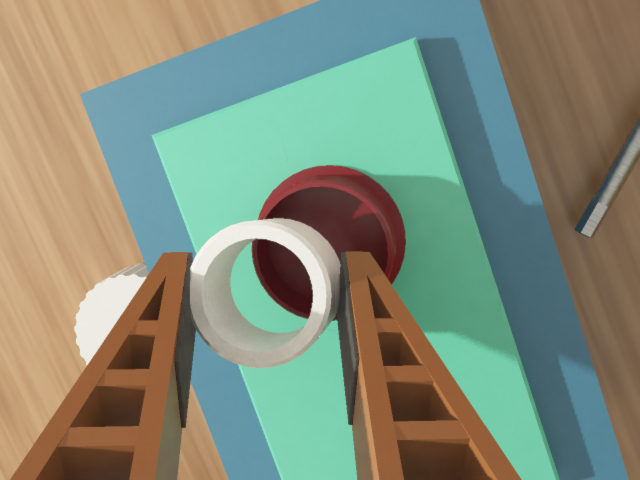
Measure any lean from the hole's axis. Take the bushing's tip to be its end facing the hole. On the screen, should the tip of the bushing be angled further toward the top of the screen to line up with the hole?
Yes
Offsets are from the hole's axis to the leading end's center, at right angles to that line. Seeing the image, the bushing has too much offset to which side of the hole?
The left
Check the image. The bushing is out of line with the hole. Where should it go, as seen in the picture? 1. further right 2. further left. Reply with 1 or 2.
1
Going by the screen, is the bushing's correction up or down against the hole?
The correction is up on the screen.
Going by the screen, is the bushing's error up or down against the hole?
The error is down on the screen.
